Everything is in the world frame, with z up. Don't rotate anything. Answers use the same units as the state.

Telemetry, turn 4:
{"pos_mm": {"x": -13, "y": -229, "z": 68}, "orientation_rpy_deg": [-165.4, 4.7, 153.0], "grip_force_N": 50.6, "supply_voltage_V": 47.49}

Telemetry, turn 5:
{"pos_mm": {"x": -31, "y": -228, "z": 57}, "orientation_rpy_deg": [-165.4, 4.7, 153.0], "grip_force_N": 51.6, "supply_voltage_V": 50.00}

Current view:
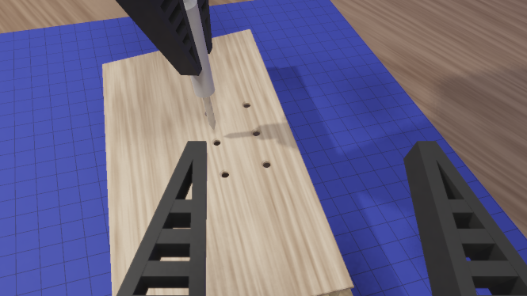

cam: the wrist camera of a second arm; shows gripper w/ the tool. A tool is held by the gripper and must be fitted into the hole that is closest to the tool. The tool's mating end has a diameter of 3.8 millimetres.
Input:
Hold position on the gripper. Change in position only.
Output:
{"x": 0, "y": 0, "z": 0}
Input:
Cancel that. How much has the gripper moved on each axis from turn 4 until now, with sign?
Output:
{"x": -18, "y": 1, "z": -11}
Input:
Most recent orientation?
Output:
[-165.4, 4.7, 153.0]
